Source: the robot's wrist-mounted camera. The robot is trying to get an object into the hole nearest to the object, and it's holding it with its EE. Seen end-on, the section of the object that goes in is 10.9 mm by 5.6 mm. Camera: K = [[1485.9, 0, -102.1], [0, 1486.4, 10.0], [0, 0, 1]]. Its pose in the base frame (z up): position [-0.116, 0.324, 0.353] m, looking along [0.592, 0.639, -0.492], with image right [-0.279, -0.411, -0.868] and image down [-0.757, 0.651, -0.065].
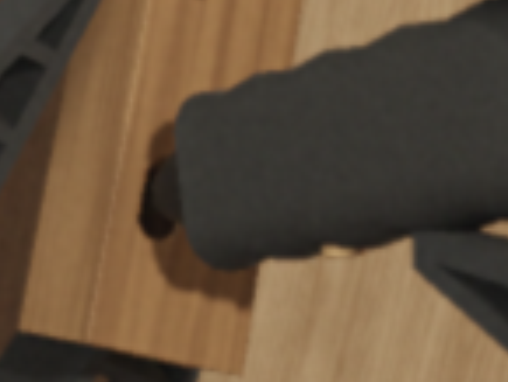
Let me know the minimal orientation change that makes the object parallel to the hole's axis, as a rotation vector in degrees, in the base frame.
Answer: [-4, 1, -8]
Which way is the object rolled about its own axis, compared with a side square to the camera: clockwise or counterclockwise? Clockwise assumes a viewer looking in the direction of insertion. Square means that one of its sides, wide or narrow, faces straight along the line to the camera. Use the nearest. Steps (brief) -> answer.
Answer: Across its tip, its midline runs from [157, 178] to [161, 211]
Square to the camera, that would run from [155, 178] to [163, 211]
So it's rolled about 11° clockwise
Final answer: clockwise
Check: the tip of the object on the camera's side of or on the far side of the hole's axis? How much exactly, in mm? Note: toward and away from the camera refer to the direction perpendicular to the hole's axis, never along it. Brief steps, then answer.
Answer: Tip at [159, 194], hole at [162, 200]
Gap along the axis ≈ 1.3 mm
Pushed straight in, it lands at [154, 194]
Its miss has a component of 8.1 px towards the camera
Scale that way ≈ 6.22 px/mm
Offset = 8.1 / 6.22 = 1.3 mm
Final answer: 1.3 mm to the camera's side
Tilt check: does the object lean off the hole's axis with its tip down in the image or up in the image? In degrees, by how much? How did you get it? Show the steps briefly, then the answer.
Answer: Tip at [159, 194]
50 mm back along its center line: [426, 130]
If it were straight, that would be at [407, 195]
The difference has a component of 66.1 px up in the image
At about 9.3 px/mm, that's 66.1 / 9.3 = 7.1 mm
Its rear end leans asin(7.1 / 50) = 8° that way, so its tip points down in the image
Final answer: 8° down
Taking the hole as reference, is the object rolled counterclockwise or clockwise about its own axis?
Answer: counterclockwise
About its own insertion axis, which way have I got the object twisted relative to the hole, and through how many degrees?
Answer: Counterclockwise, through 13 degrees.
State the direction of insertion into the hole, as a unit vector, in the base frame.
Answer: [0.56, 0.81, -0.14]
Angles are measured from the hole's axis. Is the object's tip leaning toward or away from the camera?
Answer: It's leaning toward the camera.
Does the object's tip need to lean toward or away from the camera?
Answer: It needs to lean away from the camera.
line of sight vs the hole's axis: 32°
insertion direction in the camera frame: [-0.37, 0.11, 0.92]
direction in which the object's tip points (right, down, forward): [-0.43, 0.25, 0.87]
